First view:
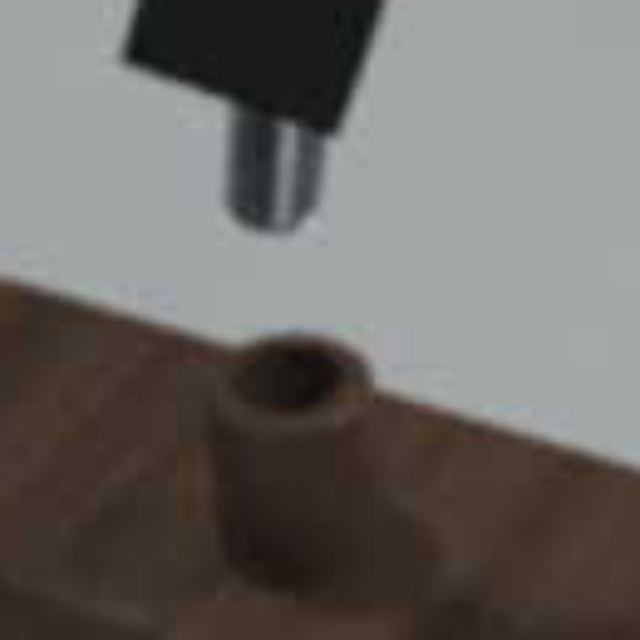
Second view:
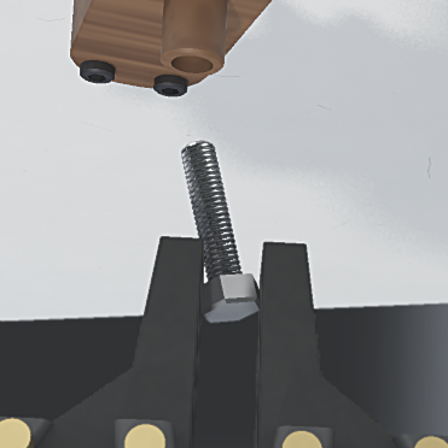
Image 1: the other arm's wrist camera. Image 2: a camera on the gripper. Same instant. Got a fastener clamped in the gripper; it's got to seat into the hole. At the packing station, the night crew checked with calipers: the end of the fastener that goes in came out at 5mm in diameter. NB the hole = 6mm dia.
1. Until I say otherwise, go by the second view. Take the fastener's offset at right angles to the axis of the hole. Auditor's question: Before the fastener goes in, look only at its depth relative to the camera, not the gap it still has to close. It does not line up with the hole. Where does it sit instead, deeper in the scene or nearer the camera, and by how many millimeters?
Nearer the camera, 0.6 mm
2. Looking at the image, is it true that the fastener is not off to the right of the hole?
No
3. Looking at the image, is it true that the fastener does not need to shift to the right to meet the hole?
Yes
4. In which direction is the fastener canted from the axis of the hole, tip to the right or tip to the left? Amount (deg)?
13.3 degrees left
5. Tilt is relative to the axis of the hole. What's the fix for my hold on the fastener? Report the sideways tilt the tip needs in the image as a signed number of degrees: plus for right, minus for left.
13.3°
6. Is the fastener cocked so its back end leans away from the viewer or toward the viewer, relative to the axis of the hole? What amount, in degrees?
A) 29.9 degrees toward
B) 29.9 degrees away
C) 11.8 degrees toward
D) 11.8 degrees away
C
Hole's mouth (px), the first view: (287, 379)
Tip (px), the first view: (271, 200)
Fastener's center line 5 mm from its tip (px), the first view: (276, 137)
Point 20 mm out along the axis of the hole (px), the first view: (254, 63)
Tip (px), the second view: (197, 149)
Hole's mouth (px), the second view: (192, 64)
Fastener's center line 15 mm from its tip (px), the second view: (218, 245)
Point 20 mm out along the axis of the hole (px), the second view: (184, 200)
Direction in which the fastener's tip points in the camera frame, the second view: [-0.21, -0.93, 0.29]
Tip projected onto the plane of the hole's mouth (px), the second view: (202, 63)
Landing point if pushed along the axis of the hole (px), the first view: (291, 396)
